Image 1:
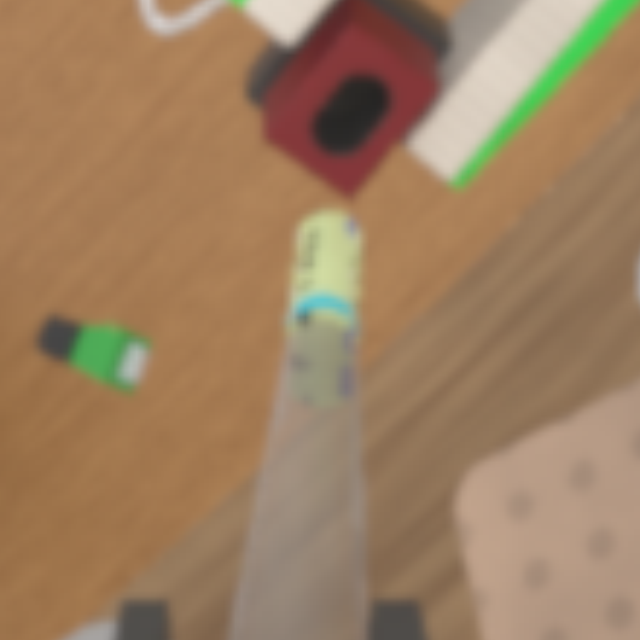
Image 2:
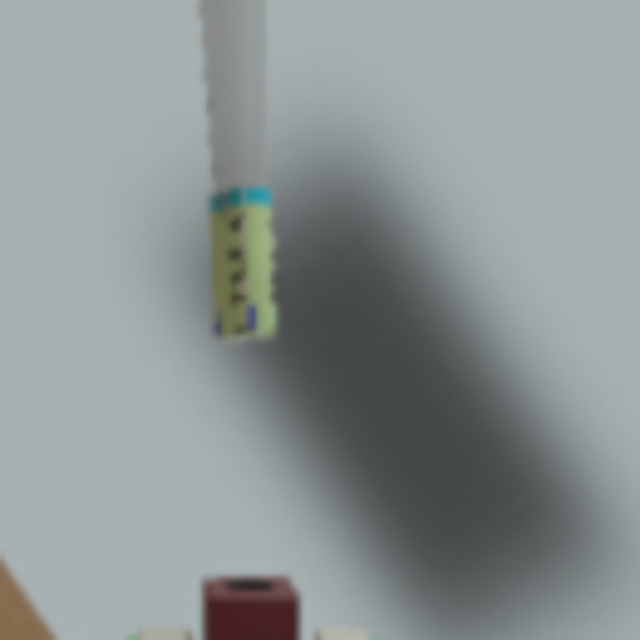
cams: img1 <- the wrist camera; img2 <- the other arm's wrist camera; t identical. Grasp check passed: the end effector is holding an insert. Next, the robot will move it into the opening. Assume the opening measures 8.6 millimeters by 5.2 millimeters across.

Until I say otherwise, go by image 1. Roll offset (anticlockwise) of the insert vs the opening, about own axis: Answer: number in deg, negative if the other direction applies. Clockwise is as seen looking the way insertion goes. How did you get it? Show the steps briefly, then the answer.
Across its tip, its midline runs from (299, 255) to (359, 256)
Matched to the opening, that would run from (305, 239) to (352, 272)
So it's rolled about 37° anticlockwise
Final answer: +37
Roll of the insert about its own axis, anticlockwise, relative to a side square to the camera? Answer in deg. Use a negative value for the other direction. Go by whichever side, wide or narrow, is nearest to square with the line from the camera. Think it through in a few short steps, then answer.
Across its tip, its midline runs from (299, 255) to (359, 256)
Square to the camera, that would run from (299, 253) to (359, 258)
So it's rolled about 3° anticlockwise
Final answer: +3
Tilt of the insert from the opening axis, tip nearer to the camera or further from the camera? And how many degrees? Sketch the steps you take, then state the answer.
Tip at (329, 256)
30 mm back along its center line: (313, 458)
If it were straight, that would be at (331, 420)
The difference has a component of 38.8 px further from the camera
At about 13.77 px/mm, that's 38.8 / 13.77 = 2.8 mm
Its rear end leans asin(2.8 / 30) = 5° that way, so its tip points nearer to the camera
Final answer: 5 degrees nearer
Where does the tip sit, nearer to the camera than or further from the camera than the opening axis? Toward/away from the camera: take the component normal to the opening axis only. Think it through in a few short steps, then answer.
Image 1: tip at (329, 256), opening at (351, 114)
Image 2: tip at (244, 337), opening at (249, 585)
Let g be the gap along the axis, d the offset away from image 1's camera, and s the offset to the right in image 1
s ≈ -2.3 mm
In image 1 it looks 11.0 mm out along the axis: 0.29 g + 0.96 d + 0.02 s = 11.0
In image 2 it looks 28.6 mm out along the axis: 0.99 g + 0.11 d - 0.1 s = 28.6
Solving: g = 28.3 mm, d = 2.9 mm
Final answer: further
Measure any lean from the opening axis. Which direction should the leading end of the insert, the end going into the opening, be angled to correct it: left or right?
left
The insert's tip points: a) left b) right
b
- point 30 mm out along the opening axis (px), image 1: (357, 225)
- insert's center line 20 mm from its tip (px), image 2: (238, 164)
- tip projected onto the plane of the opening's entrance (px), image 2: (246, 580)
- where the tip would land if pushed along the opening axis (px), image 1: (327, 148)
